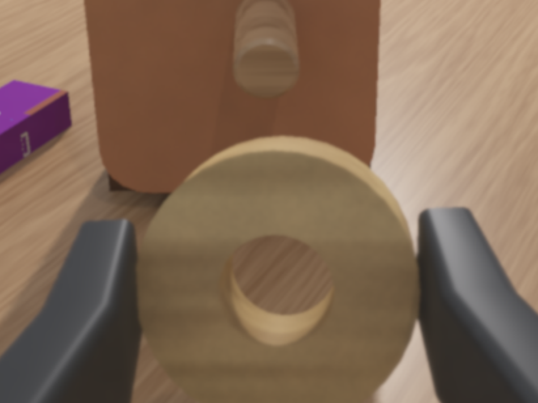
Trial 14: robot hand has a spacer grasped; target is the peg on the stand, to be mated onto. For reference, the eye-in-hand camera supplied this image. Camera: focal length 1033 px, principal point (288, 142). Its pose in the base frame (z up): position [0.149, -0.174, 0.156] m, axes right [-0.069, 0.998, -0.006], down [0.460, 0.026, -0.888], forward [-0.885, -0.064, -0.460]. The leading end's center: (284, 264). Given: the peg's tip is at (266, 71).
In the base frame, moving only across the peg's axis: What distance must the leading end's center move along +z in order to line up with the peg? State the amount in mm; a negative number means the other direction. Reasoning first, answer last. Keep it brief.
Move right ≈ -1.8 mm, along [-0.10, 1.00, 0.02]
Move to the far side ≈ 2.2 mm, along [0.00, 0.02, -1.00]
z: -1.8 × 0.02 + 2.2 × -1.0 = -2.2 mm
Final answer: -2.2

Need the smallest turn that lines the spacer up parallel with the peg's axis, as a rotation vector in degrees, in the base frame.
[-2, 20, 6]

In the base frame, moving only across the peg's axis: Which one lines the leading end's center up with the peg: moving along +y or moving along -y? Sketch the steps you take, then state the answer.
Move right ≈ -1.8 mm, along [-0.10, 1.00, 0.02]
Move to the far side ≈ 2.2 mm, along [0.00, 0.02, -1.00]
y: -1.8 × 1.0 + 2.2 × 0.02 = -1.8 mm
Final answer: -y

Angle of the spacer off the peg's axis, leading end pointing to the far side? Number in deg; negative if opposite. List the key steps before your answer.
If it were straight, the spacer would be seen about 34° from end-on
It's seen about 15° from end-on
Its rear end leans 34 - 15 = 19° to the near side, so its leading end points to the far side
Final answer: +19

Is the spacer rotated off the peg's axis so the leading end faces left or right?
Right

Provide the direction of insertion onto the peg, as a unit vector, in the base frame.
[-1.00, -0.10, 0.00]

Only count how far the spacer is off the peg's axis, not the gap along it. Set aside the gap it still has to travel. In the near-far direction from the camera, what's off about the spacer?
It's too near the camera.

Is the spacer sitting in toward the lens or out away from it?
in

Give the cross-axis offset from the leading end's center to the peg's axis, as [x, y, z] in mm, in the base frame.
[0.2, -1.8, -2.3]

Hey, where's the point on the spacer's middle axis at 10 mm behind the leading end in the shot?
(278, 284)

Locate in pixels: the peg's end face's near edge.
(265, 44)

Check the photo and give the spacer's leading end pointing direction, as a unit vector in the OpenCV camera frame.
[0.08, -0.13, 0.99]

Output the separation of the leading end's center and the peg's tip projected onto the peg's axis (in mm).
70.8 mm

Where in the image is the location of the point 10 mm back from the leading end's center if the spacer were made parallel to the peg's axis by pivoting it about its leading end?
(286, 309)

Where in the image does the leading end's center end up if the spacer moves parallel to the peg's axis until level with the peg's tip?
(275, 60)
